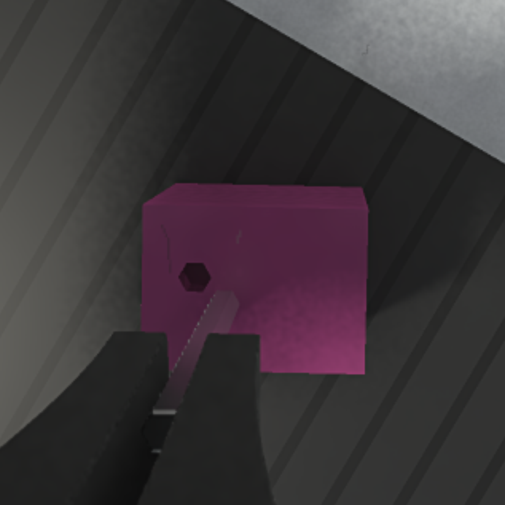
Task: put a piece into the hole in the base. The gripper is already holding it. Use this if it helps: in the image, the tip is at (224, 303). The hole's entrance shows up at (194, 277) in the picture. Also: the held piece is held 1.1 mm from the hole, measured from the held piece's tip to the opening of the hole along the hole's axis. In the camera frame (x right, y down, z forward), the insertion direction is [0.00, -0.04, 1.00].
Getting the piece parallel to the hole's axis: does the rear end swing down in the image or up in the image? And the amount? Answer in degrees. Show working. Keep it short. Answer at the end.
Tip at (224, 303)
50 mm back along its center line: (175, 407)
If it were straight, that would be at (174, 406)
The difference has a component of 1.5 px down in the image
At about 9.63 px/mm, that's 1.5 / 9.63 = 0.2 mm
Its rear end leans asin(0.2 / 50) = 0° that way
Final answer: 0°
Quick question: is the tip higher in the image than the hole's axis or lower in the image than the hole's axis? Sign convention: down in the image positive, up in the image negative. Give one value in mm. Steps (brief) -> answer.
Tip at (224, 303), hole at (194, 277)
Gap along the axis ≈ 1.1 mm
Pushed straight in, it lands at (225, 301)
Its miss has a component of 24.5 px down in the image
Scale that way ≈ 6.55 px/mm
Offset = 24.5 / 6.55 = 3.7 mm
Final answer: 3.7
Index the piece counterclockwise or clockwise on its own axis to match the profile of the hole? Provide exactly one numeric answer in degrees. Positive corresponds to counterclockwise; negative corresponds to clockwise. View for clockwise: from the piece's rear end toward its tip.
0
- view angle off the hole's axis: 13°
